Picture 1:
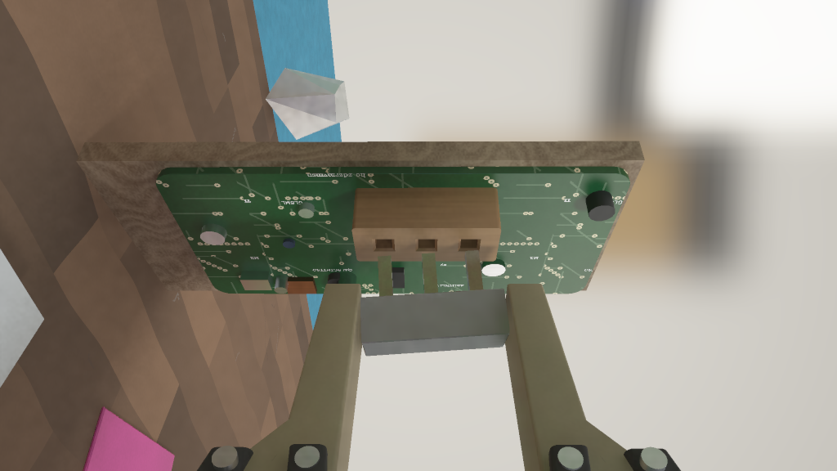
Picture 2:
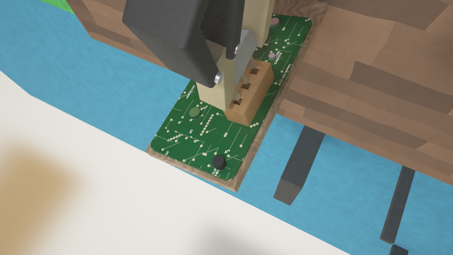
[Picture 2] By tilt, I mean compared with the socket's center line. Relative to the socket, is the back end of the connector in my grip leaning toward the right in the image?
No
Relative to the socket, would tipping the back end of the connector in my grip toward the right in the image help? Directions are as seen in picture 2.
Yes
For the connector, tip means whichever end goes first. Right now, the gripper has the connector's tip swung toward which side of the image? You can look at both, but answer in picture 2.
Right
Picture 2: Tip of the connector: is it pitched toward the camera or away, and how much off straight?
Toward, 4°
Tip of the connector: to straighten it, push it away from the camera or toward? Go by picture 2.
Away
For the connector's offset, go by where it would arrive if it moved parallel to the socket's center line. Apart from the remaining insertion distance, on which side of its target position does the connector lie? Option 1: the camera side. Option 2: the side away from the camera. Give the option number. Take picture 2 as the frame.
1
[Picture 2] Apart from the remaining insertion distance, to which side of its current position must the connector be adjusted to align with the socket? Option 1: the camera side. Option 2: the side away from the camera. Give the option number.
2
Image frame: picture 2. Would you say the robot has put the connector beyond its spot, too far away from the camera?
No
